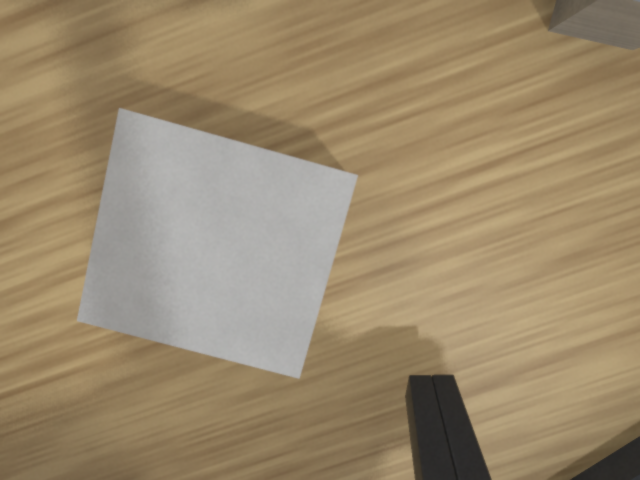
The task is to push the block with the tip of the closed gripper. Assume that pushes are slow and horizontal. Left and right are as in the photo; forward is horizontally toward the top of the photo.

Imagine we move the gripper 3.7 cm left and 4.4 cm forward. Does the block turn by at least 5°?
Yes.
